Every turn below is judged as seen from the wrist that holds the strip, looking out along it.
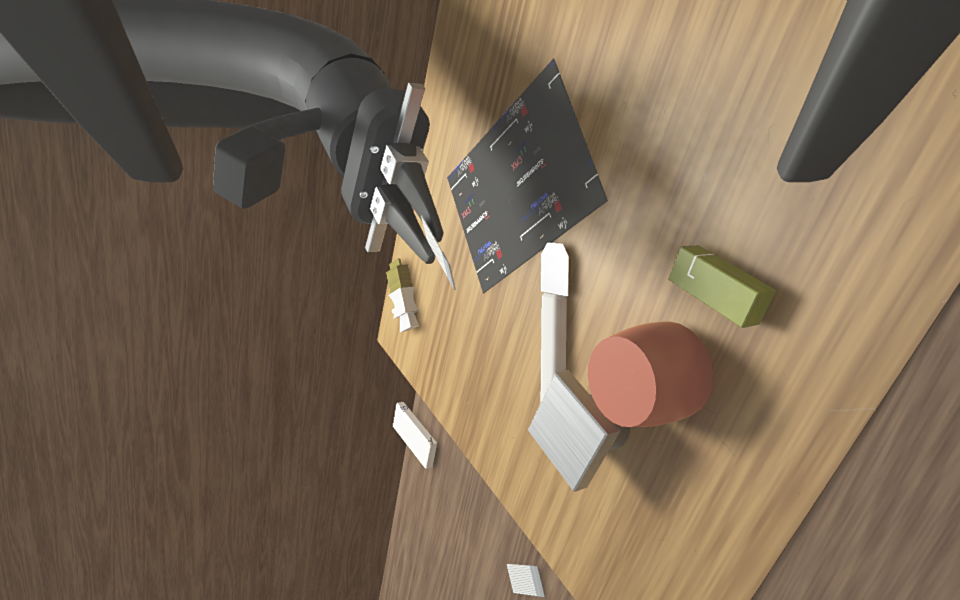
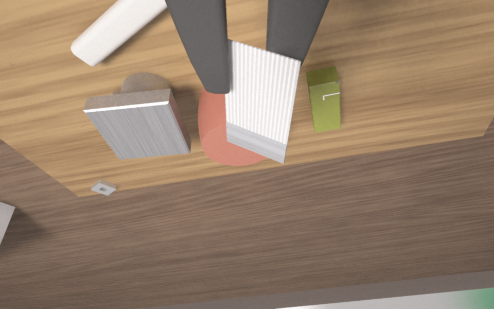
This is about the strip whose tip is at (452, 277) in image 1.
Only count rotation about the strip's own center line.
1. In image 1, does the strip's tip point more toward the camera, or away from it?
toward
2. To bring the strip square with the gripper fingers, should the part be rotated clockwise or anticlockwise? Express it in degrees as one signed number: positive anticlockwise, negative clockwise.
+27
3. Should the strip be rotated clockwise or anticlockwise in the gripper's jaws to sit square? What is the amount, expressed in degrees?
27° anticlockwise
